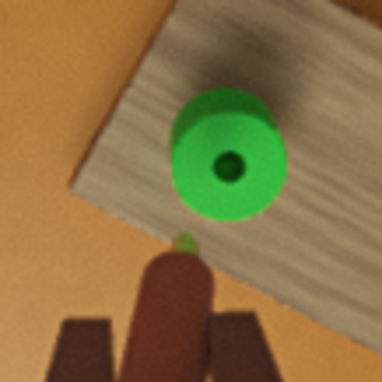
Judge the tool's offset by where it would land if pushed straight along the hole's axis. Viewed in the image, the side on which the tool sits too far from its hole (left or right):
Left

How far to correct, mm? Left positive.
-7.6 mm

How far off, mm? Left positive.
7.6 mm

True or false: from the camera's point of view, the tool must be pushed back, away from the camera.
False

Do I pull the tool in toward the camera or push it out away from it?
Pull it in toward the camera, 5.8 mm.

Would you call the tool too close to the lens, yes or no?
No

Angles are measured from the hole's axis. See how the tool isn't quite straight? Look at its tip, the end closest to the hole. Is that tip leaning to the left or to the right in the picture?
Right

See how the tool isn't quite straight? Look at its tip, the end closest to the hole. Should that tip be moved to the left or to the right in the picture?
Left
